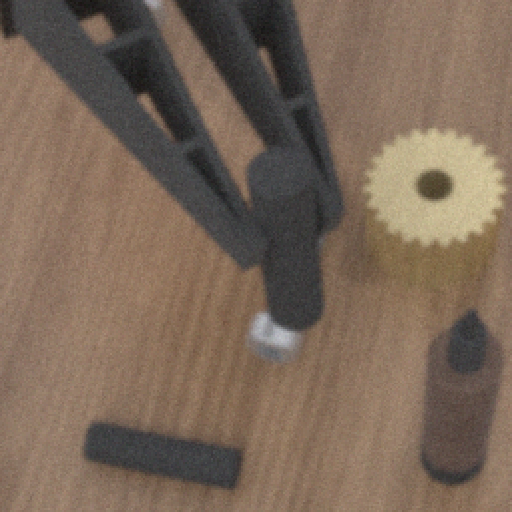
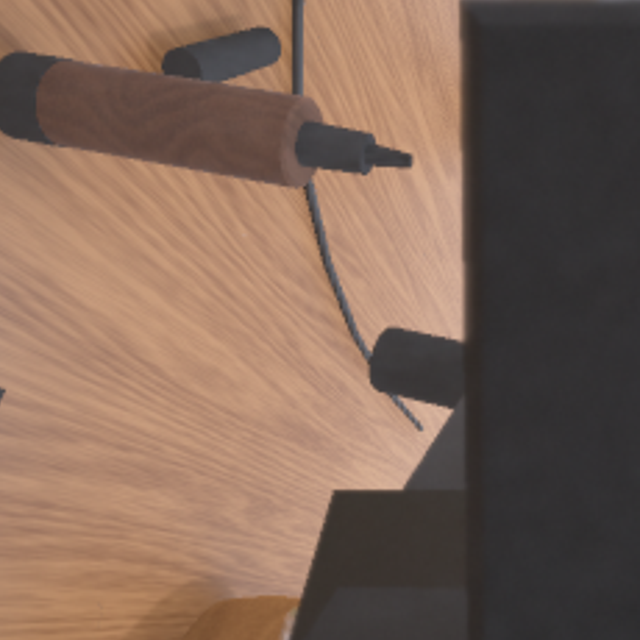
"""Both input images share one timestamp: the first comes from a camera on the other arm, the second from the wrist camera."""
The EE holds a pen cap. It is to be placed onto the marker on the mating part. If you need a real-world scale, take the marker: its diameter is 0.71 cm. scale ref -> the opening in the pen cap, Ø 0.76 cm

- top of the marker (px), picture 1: (472,313)
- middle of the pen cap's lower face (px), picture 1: (296,308)
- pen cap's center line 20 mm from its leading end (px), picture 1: (286,235)
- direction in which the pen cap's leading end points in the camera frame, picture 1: [0.02, 0.68, 0.73]
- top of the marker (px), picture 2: (411,161)
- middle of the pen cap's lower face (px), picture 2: (383,358)
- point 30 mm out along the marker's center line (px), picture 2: (610,194)
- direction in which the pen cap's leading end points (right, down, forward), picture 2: [-0.93, -0.17, 0.32]
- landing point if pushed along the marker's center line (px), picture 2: (363,353)
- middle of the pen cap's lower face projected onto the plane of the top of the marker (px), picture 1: (297,316)
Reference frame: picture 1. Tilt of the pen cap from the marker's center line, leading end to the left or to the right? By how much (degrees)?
0 degrees
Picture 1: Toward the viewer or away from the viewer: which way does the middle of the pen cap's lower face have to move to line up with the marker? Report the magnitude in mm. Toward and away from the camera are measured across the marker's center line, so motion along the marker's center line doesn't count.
away, 0.2 mm
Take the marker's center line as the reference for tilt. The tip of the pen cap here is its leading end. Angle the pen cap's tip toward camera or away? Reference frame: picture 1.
away
